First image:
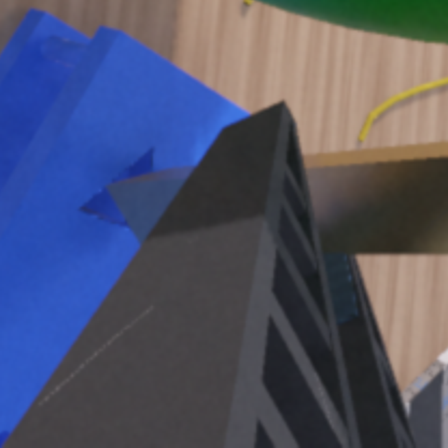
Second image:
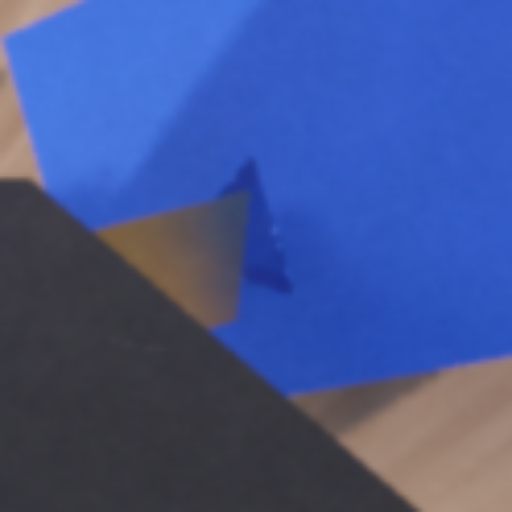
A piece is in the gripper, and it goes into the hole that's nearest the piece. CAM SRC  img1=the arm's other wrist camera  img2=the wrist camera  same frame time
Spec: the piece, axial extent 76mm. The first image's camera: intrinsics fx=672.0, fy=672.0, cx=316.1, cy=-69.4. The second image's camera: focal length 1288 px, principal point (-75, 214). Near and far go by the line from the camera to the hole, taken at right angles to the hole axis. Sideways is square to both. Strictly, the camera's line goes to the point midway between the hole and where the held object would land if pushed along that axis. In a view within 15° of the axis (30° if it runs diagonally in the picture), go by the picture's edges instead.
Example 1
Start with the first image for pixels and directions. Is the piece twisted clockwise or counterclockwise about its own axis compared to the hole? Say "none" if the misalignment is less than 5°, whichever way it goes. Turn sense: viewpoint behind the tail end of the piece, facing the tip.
clockwise
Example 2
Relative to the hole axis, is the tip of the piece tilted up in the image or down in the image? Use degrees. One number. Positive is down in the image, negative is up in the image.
+20
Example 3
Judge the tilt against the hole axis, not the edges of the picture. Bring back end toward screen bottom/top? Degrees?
Toward screen bottom, 20°
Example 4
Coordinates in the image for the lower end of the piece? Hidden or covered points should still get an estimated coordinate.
(137, 202)
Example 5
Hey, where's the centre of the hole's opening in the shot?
(127, 197)
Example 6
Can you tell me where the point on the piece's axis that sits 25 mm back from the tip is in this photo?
(246, 195)
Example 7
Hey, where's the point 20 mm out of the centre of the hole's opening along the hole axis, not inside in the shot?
(195, 234)
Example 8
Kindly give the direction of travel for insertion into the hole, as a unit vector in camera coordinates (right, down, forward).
[-0.74, -0.04, 0.67]
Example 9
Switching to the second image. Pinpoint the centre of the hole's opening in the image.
(236, 236)
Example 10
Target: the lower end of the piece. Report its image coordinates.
(221, 239)
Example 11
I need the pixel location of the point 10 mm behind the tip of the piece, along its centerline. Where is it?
(152, 258)
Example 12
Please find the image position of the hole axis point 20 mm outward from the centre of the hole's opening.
(143, 262)
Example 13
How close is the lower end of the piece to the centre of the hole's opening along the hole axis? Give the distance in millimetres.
3.3 mm
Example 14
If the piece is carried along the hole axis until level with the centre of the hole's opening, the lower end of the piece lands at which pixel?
(235, 235)
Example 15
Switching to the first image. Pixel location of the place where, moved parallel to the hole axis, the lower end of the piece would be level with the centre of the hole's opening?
(127, 197)
